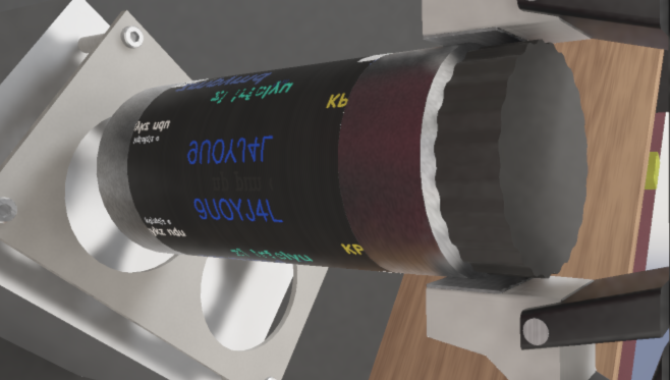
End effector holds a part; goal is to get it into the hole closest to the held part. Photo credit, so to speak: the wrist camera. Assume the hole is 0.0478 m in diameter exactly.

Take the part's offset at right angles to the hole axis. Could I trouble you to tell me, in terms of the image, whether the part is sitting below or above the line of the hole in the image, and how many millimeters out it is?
Above, 6.4 mm
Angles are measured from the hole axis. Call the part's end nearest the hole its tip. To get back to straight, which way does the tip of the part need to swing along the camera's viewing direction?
Toward the camera
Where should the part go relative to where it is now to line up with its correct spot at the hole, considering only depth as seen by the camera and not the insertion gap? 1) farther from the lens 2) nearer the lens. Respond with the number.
1
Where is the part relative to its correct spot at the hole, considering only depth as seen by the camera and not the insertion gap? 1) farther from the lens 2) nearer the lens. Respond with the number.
2
